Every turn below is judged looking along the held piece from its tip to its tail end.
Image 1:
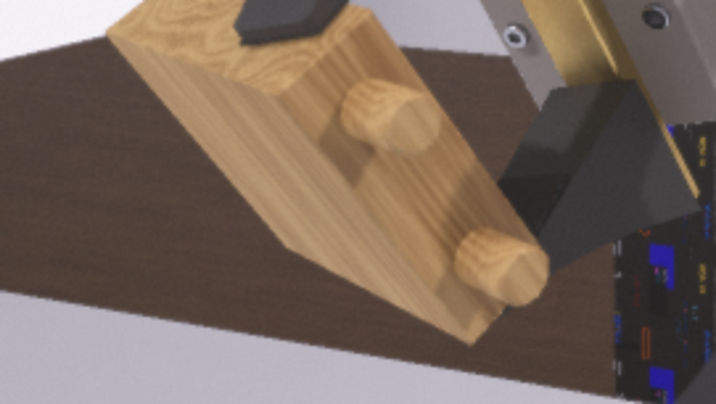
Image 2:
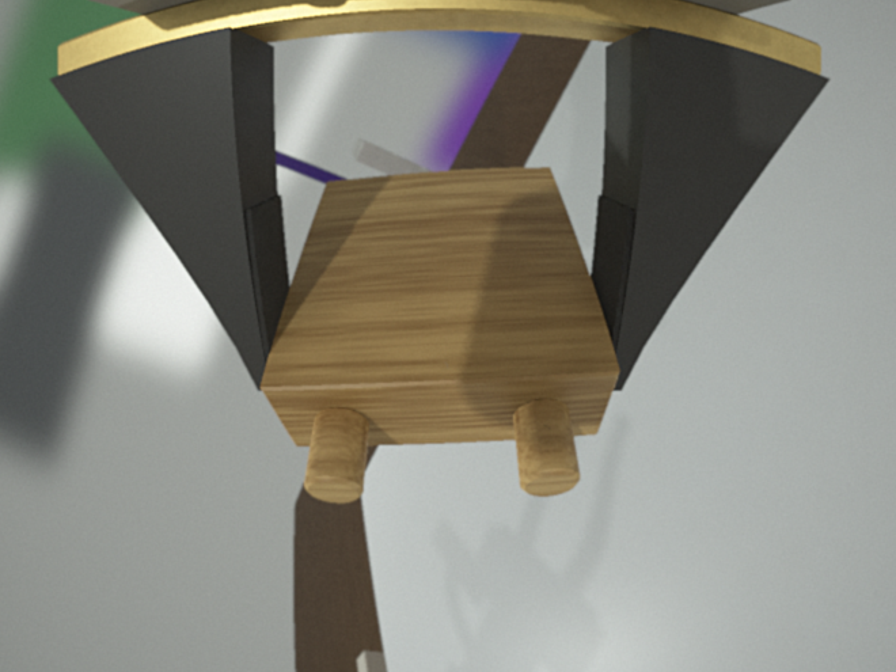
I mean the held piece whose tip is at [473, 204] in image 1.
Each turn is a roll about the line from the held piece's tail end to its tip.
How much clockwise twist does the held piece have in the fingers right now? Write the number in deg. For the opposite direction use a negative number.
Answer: -4
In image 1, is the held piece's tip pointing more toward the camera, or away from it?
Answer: Toward
